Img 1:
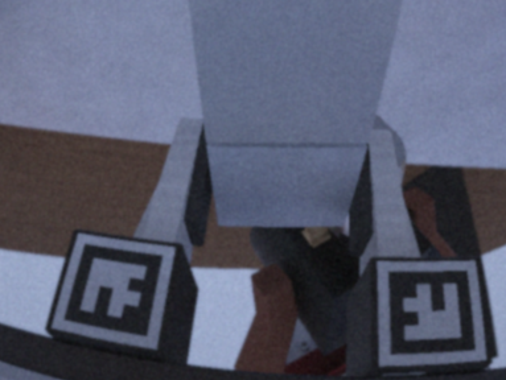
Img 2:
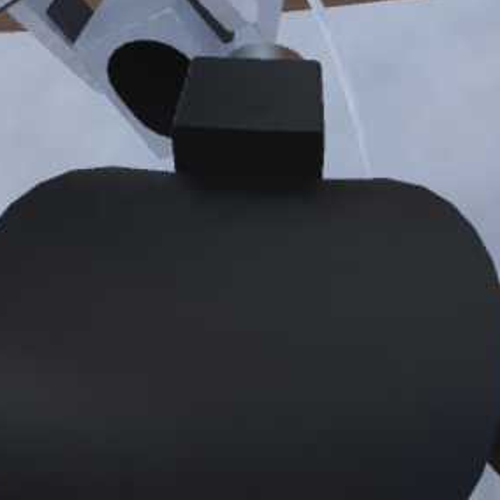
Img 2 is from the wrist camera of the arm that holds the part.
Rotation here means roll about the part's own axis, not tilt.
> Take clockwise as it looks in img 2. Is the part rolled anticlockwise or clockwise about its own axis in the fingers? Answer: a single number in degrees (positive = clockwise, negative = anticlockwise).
0
